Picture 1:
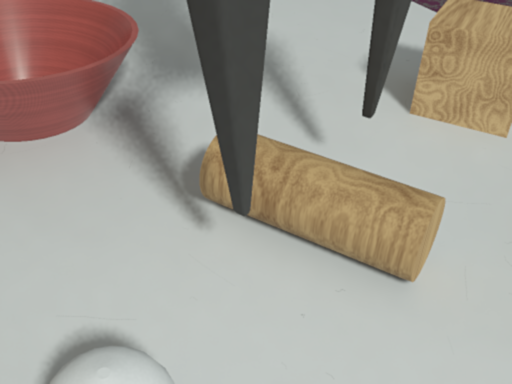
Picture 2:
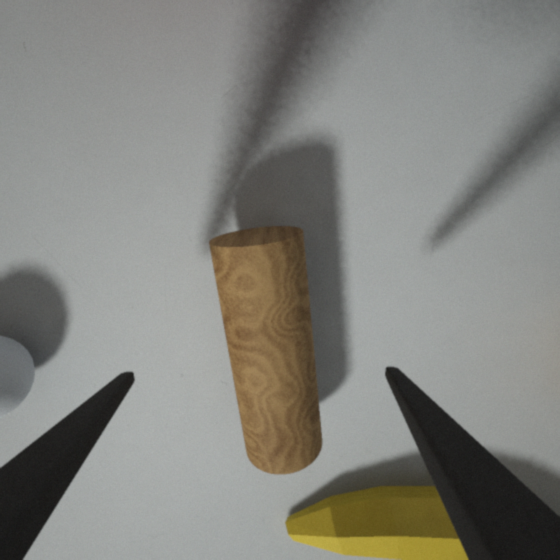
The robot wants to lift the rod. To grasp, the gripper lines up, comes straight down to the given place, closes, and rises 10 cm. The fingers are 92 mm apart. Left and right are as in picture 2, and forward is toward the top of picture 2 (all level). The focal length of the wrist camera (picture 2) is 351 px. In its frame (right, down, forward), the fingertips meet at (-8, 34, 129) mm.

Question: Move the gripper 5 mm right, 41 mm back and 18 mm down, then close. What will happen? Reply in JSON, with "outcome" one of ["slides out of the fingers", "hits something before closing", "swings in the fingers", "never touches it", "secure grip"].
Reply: {"outcome": "secure grip"}

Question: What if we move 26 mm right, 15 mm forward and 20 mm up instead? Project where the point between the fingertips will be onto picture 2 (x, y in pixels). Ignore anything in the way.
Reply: (342, 368)

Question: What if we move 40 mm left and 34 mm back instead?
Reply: (160, 448)
